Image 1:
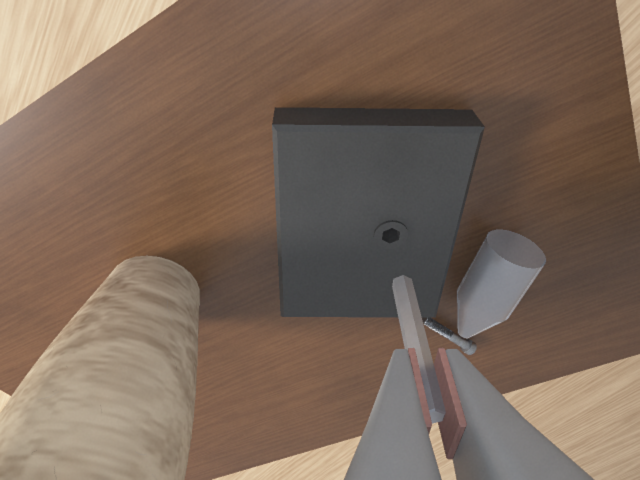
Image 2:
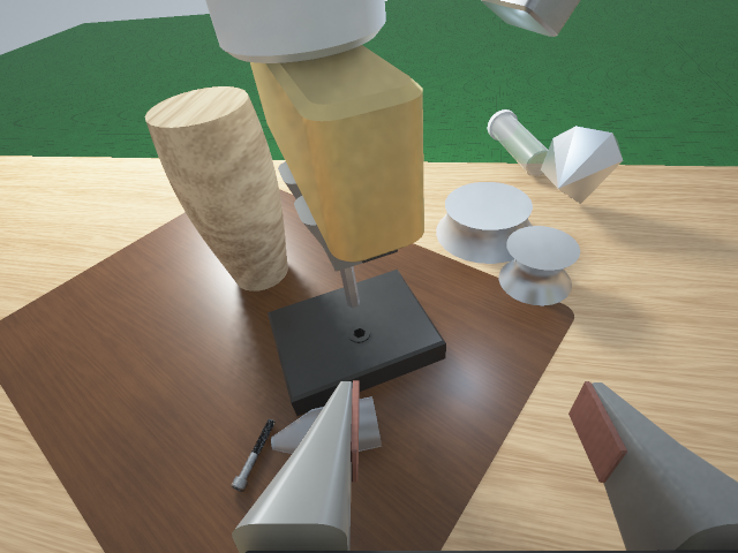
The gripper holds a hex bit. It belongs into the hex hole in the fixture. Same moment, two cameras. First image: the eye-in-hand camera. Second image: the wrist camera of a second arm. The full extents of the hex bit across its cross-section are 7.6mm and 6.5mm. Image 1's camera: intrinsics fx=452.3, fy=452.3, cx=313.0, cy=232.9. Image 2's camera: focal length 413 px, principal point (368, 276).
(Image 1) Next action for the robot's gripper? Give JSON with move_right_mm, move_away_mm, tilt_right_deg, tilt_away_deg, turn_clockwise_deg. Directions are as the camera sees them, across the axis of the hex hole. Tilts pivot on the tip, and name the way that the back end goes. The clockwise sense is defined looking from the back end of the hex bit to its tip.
{"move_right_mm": 0.0, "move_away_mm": 0.0, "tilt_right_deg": 0, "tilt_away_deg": -1, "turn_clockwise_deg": 0}
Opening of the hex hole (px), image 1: (390, 235)
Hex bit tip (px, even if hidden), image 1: (401, 281)
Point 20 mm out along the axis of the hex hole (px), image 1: (398, 268)
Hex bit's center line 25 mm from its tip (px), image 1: (414, 336)
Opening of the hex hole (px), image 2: (359, 333)
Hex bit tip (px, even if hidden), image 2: (353, 303)
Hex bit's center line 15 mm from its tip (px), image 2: (350, 286)
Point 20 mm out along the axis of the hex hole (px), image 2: (355, 312)
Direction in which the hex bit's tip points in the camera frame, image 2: [0.11, 0.72, 0.69]
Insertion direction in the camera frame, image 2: [0.10, 0.72, 0.69]
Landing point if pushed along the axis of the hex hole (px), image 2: (359, 332)
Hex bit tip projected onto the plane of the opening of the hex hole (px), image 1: (390, 235)
